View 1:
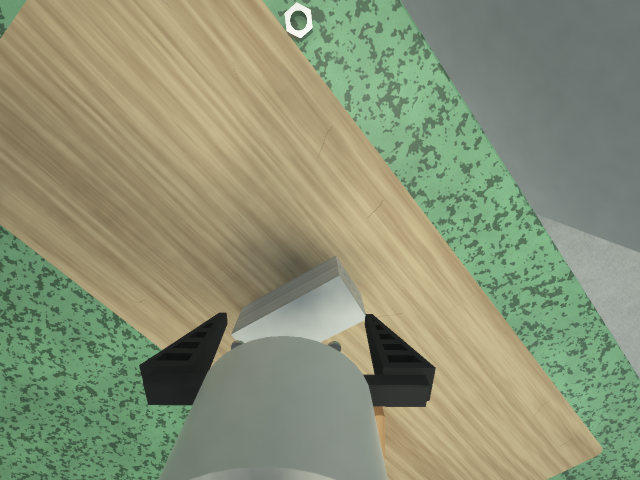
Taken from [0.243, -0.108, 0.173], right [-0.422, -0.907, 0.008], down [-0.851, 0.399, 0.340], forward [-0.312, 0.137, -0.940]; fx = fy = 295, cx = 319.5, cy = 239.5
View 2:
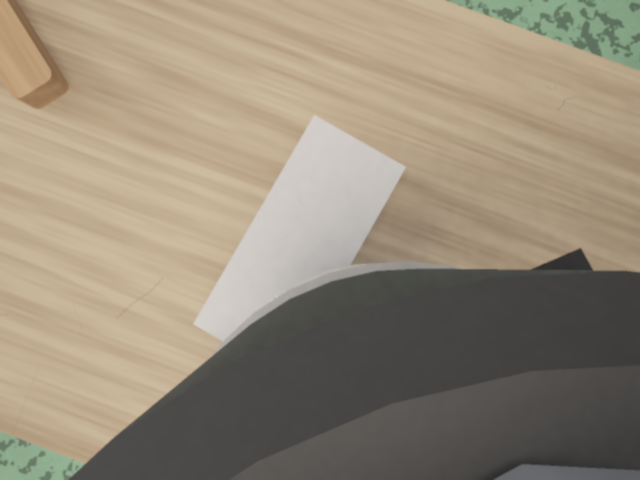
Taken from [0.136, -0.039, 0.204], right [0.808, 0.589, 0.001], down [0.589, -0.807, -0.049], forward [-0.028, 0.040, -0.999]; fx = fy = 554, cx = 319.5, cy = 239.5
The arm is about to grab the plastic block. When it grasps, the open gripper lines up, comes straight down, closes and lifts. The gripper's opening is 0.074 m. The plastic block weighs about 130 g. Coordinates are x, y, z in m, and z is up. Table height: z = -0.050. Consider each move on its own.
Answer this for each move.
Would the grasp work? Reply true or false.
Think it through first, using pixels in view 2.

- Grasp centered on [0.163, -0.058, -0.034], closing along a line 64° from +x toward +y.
Open fingertips: [267, 379] and [420, 297]
Their height above the table: 0.016 m
Way in: clear.
The fingers overlap it by 0.021 m from their tips.
They meet a corner or a slope.
That's too steep for friction to hold.
Answer: false

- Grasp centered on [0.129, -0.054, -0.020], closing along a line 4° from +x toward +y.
Open fingertips: [205, 235] and [361, 333]
Their height above the table: 0.030 m
Way in: clear.
The fingers overlap it by 0.007 m from their tips.
Width at the pads: 0.041 m
Once gripped, the pads press on it head-on.
Weight: about 130 g
Center of mass: [301, 246], 0.017 m horizontally from the middle of where it's gripped
The pads can hold that.
Answer: true

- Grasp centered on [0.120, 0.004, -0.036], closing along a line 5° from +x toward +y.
Open fingertips: [274, 121] and [419, 208]
Their height above the table: 0.014 m
Way in: clear.
The fingers overlap it by 0.023 m from their tips.
Width at the pads: 0.041 m
Once gripped, the pads press on it head-on.
Weight: about 130 g
Center of mass: [301, 246], 0.041 m horizontally from the middle of where it's gripped
The pads can hold that.
Answer: true

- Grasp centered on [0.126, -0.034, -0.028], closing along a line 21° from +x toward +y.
Open fingertips: [222, 219] and [392, 266]
Their height above the table: 0.022 m
Way in: clear.
The fingers overlap it by 0.015 m from their tips.
Width at the pads: 0.044 m
Once gripped, the pads press on it about 15° from head-on.
Weight: about 130 g
Center of mass: [301, 246], 0.002 m horizontally from the middle of where it's gripped
The pads can hold that.
Answer: true

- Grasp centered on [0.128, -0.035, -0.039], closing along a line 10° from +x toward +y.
Open fingertips: [234, 209] and [385, 284]
Their height above the table: 0.011 m
Way in: clear.
The fingers overlap it by 0.026 m from their tips.
Width at the pads: 0.042 m
Once gripped, the pads press on it head-on.
Weight: about 130 g
Center of mass: [301, 246], 0.002 m horizontally from the middle of where it's gripped
The pads can hold that.
Answer: true

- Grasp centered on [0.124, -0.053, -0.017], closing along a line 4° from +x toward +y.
Open fingertips: [197, 227] and [354, 325]
Their height above the table: 0.033 m
Way in: clear.
The fingers overlap it by 0.004 m from their tips.
Width at the pads: 0.041 m
Once gripped, the pads press on it head-on.
Weight: about 130 g
Center of mass: [301, 246], 0.016 m horizontally from the middle of where it's gripped
The pads can hold that.
Answer: true

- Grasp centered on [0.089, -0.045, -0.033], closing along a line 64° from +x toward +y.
Open fingertips: [144, 252] and [297, 171]
Their height above the table: 0.017 m
Way in: a finger hits the plastic block at [308, 166].
Answer: false

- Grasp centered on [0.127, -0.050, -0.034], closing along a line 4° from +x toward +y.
Open fingertips: [213, 228] and [359, 320]
Their height above the table: 0.016 m
Way in: clear.
The fingers overlap it by 0.021 m from their tips.
Width at the pads: 0.041 m
Once gripped, the pads press on it head-on.
Weight: about 130 g
Center of mass: [301, 246], 0.014 m horizontally from the middle of where it's gripped
The pads can hold that.
Answer: true
